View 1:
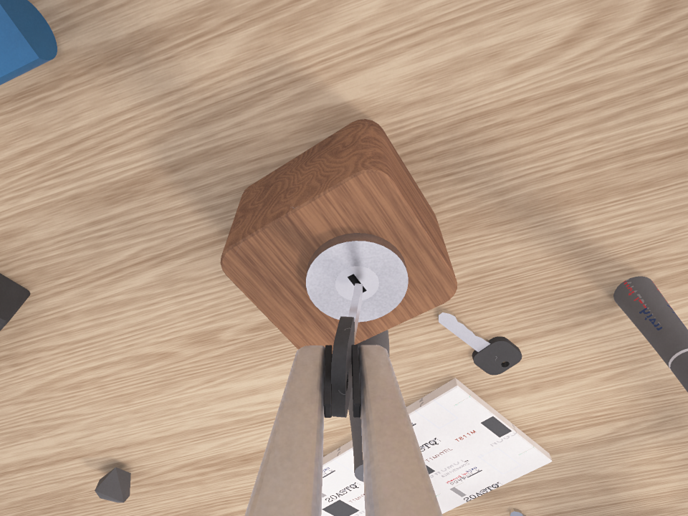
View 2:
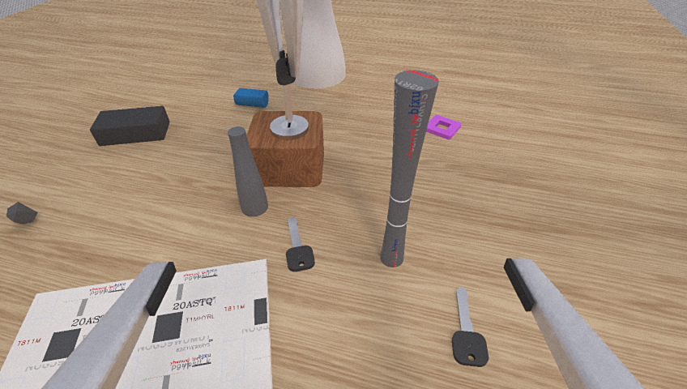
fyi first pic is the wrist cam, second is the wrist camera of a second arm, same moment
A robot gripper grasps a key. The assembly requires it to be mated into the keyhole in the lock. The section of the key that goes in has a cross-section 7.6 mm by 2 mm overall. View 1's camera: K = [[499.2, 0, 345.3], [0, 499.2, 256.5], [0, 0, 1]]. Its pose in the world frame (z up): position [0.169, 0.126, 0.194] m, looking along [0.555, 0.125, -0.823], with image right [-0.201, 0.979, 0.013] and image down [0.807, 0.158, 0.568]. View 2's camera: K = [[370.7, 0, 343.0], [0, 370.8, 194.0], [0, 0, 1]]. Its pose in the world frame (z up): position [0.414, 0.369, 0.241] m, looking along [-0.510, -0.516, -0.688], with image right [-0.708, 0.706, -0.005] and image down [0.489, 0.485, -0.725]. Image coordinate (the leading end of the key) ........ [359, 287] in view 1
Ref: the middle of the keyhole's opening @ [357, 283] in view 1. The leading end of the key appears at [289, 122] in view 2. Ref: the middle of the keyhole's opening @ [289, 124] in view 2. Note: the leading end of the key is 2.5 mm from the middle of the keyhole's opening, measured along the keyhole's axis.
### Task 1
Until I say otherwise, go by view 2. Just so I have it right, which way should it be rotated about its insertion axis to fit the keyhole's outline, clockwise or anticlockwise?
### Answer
Anticlockwise
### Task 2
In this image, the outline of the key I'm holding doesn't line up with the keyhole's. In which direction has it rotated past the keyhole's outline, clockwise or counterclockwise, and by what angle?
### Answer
Clockwise, 32.3°.
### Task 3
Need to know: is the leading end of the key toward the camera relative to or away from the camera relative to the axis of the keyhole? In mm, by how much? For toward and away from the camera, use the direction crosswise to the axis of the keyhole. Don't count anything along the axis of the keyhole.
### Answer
0.0 mm
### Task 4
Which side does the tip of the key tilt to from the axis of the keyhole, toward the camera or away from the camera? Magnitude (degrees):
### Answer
toward, 13.6°
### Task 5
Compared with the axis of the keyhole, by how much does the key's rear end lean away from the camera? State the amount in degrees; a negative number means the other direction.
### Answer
13.6
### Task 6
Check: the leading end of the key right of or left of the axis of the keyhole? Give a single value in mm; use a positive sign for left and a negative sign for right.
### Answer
-0.9
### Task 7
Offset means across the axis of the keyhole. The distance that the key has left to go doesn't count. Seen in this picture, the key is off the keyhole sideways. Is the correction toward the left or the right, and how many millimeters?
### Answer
Toward the left, 0.9 mm
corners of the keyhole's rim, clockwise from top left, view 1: [347, 276], [353, 273], [366, 290], [360, 293]
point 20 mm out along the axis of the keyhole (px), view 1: [359, 328]
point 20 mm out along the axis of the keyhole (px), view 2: [286, 103]
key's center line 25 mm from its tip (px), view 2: [287, 91]
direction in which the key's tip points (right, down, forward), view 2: [0.00, 0.87, 0.50]
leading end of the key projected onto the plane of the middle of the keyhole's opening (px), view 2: [290, 124]
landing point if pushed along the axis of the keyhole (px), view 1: [359, 282]
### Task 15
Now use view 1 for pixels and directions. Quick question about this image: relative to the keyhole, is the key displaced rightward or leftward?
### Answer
It's displaced rightward.
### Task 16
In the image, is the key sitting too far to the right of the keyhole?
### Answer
Yes
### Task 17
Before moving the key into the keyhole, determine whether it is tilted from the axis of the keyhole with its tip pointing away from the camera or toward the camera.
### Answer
away
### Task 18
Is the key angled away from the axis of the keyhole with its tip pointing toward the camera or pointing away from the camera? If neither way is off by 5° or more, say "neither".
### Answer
away
